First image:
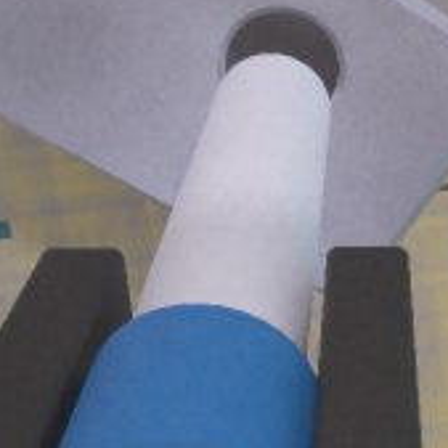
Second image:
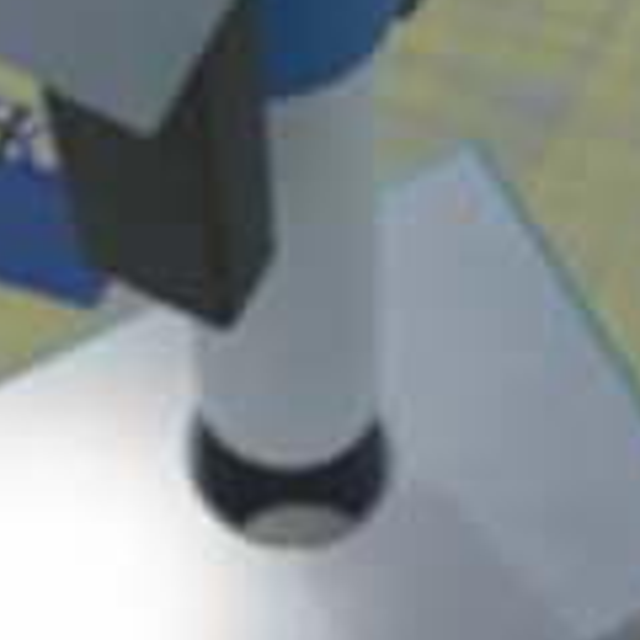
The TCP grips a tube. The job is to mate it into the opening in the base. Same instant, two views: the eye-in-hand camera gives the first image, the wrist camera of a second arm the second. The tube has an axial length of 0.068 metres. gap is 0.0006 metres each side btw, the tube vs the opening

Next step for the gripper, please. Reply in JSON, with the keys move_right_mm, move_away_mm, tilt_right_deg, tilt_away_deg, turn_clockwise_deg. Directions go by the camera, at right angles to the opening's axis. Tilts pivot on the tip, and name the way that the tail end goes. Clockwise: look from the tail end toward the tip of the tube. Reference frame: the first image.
{"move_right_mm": 0.0, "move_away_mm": -0.1, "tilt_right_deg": 0, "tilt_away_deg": 0, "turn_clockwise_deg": 0}
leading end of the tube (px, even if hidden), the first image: (273, 106)
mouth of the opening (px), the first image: (281, 70)
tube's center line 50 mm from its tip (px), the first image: (214, 363)
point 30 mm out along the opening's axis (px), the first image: (258, 172)
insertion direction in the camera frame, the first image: [0.00, -0.50, 0.87]
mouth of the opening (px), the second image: (292, 449)
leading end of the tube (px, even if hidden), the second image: (288, 385)
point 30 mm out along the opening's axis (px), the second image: (279, 272)
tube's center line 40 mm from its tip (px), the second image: (266, 104)
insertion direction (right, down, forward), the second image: [-0.14, 0.25, 0.96]
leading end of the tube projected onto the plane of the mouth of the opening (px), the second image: (293, 450)
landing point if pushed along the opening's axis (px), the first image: (281, 71)
